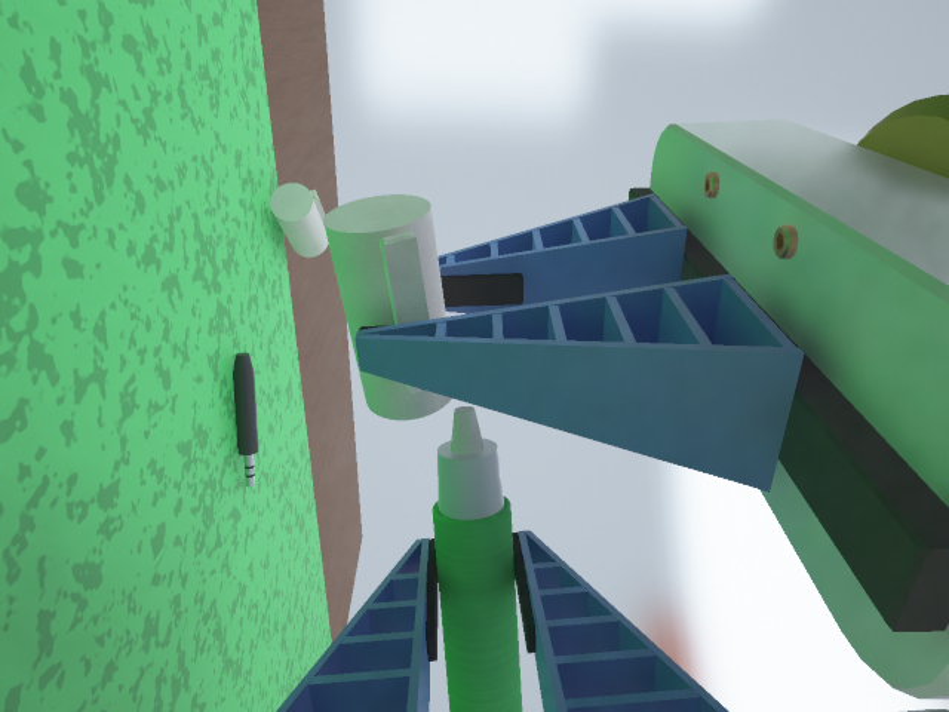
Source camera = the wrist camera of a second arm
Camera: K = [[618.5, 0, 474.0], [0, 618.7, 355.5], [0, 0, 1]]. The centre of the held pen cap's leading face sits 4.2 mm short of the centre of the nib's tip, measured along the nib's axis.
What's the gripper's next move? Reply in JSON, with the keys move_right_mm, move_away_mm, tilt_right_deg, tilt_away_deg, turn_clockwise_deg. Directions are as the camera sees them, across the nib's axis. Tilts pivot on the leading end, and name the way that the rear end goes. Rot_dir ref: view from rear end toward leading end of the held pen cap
{"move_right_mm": 10.7, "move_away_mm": -1.1, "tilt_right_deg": 4, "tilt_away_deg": 20, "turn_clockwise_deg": 0}
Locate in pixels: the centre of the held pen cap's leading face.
(411, 392)
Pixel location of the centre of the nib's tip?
(464, 409)
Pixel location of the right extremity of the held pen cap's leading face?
(455, 386)
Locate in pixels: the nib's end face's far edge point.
(463, 406)
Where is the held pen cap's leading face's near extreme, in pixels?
(412, 420)
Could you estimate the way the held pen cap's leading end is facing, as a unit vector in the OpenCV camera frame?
[0.10, 0.84, 0.54]
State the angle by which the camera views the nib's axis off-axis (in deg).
72.6°
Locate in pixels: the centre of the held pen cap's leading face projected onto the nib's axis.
(463, 389)
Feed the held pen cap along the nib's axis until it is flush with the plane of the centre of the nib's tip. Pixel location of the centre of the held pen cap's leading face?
(412, 412)
